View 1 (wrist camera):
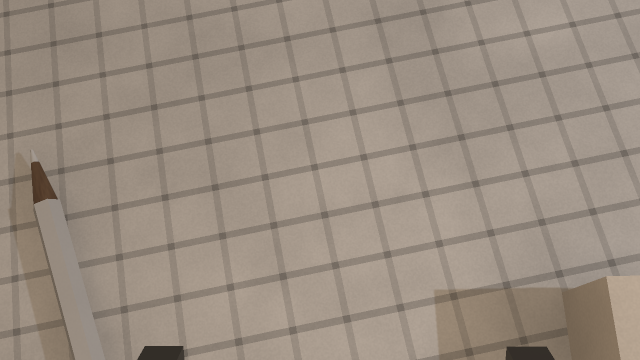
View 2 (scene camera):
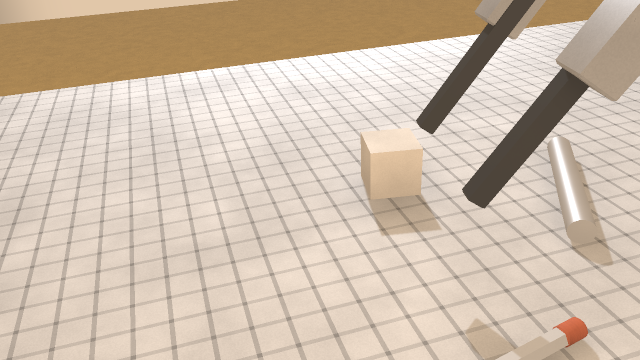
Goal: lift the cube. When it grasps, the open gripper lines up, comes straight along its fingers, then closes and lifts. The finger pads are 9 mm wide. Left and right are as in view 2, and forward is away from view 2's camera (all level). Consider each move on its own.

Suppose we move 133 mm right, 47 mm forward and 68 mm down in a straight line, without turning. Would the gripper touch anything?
Yes.

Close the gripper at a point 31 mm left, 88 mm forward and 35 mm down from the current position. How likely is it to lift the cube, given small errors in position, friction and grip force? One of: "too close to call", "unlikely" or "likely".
likely

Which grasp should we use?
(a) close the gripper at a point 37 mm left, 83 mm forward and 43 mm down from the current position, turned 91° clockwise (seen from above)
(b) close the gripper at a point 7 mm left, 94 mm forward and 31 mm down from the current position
(b)

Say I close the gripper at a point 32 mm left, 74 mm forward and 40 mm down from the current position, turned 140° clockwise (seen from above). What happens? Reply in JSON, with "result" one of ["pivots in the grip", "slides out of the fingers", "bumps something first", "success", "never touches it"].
{"result": "slides out of the fingers"}

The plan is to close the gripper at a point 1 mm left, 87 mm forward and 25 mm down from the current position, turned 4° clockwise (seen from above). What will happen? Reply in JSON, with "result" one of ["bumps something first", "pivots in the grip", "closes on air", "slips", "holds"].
{"result": "closes on air"}

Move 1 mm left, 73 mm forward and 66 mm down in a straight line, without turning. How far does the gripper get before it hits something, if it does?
About 43 mm

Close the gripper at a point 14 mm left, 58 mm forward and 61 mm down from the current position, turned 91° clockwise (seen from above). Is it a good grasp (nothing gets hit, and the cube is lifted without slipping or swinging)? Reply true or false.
false

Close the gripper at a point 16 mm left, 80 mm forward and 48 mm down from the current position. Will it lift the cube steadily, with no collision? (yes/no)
yes

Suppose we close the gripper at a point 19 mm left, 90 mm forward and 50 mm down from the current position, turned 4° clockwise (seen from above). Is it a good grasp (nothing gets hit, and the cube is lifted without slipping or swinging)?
Yes.

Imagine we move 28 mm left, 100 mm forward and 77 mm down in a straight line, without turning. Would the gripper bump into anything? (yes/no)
yes

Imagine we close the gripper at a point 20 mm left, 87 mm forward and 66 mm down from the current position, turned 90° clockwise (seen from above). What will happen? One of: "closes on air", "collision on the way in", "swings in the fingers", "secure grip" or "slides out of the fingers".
collision on the way in
